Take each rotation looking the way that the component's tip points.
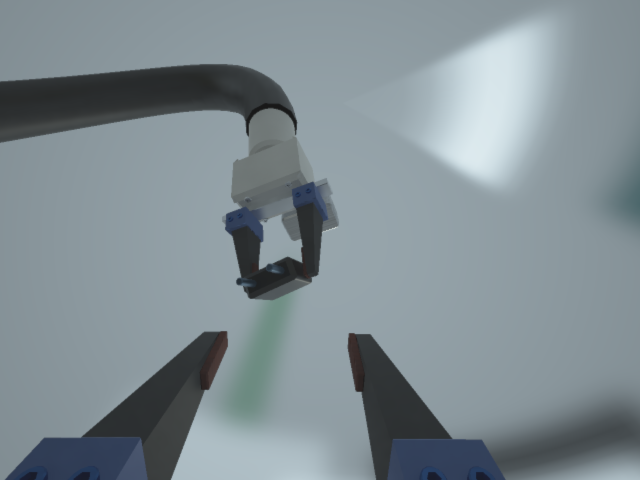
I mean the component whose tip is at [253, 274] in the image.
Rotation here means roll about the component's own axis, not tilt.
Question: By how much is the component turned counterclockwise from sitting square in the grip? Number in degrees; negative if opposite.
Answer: -7.4

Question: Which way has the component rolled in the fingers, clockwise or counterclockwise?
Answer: clockwise
